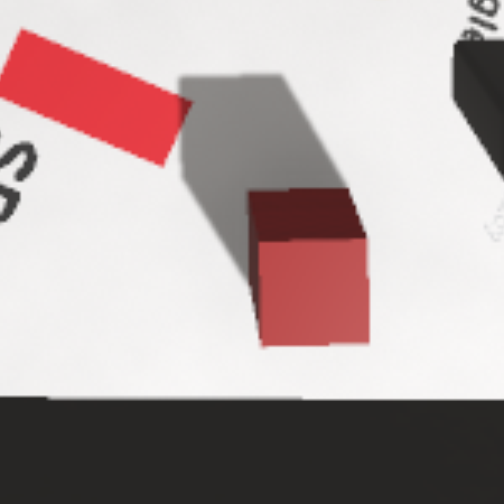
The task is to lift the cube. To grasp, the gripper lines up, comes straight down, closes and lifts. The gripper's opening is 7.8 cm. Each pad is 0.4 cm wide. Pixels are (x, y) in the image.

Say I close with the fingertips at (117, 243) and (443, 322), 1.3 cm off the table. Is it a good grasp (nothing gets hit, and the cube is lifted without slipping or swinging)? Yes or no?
Yes
